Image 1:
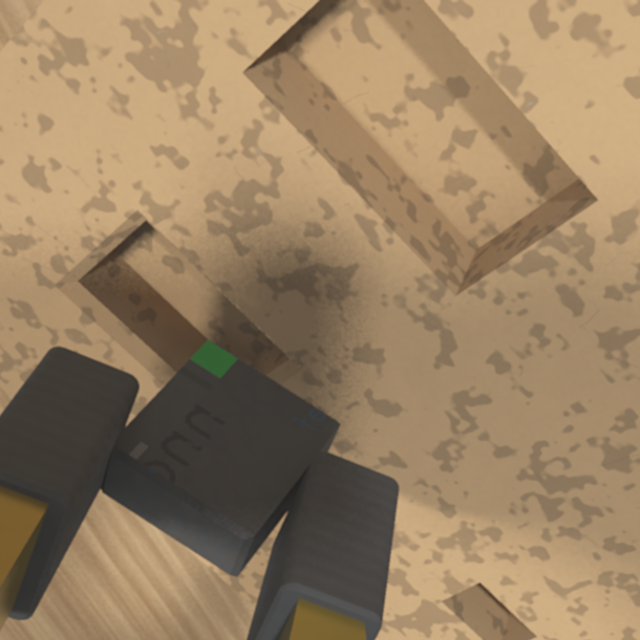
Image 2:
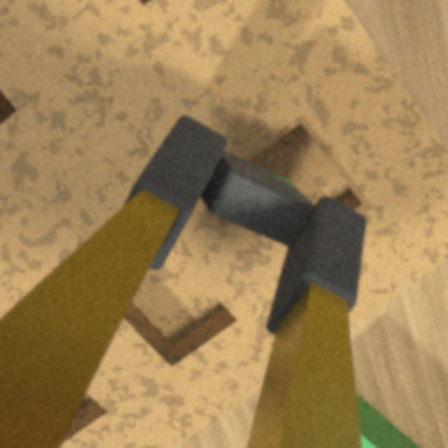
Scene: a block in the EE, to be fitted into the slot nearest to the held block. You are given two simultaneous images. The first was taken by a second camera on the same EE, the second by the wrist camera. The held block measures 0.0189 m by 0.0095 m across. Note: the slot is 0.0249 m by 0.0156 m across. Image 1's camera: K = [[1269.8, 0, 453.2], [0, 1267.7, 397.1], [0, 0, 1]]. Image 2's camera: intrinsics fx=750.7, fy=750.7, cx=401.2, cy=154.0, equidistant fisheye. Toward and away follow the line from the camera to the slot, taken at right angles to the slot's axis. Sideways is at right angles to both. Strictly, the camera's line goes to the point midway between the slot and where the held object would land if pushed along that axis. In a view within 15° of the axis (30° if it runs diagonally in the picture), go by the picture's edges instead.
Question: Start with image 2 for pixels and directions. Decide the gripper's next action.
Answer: Swing the block's rear end 12° to the left, pivoting on its leading end. Turn it 24° clockwise, as seen from its rear end. Shift the block 14.0 mm to the right and 6.7 mm away from the viewer. Then slide it straight in.
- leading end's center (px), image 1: (269, 401)
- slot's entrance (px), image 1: (177, 327)
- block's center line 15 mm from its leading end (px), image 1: (200, 482)
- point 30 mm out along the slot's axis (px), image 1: (67, 478)
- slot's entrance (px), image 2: (305, 186)
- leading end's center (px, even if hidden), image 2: (241, 182)
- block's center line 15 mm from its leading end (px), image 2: (257, 202)
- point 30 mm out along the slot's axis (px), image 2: (321, 238)
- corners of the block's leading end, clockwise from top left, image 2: (214, 148), (283, 181), (266, 213), (197, 182)
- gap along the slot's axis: 8.5 mm
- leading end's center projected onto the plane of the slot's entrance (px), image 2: (240, 169)
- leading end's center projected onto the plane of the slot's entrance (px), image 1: (292, 360)
